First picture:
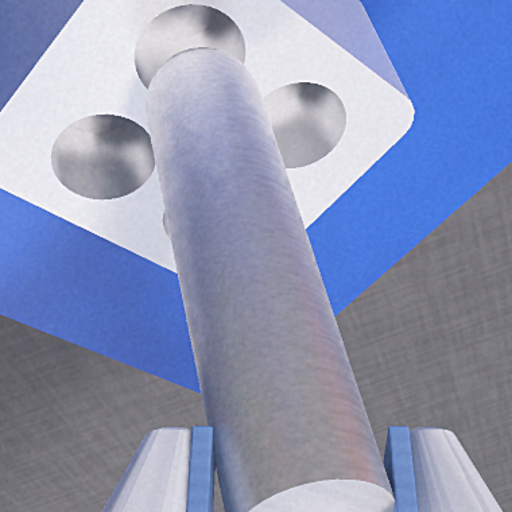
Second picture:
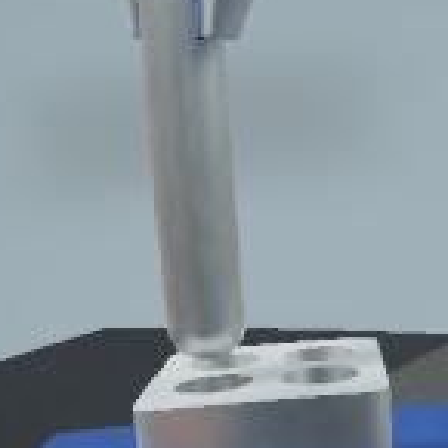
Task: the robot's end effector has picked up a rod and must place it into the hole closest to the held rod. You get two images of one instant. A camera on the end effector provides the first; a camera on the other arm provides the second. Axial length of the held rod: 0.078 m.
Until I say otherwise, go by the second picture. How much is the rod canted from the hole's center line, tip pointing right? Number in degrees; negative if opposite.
0
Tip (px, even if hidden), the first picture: (195, 76)
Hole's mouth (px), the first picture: (190, 56)
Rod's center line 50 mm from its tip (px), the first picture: (259, 319)
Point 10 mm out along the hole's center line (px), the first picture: (200, 94)
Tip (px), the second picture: (210, 359)
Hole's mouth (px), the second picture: (212, 383)
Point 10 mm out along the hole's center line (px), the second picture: (207, 337)
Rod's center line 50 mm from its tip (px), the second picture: (188, 122)
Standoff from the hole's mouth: 0.005 m
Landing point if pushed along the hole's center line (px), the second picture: (212, 384)
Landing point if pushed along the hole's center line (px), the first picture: (190, 56)
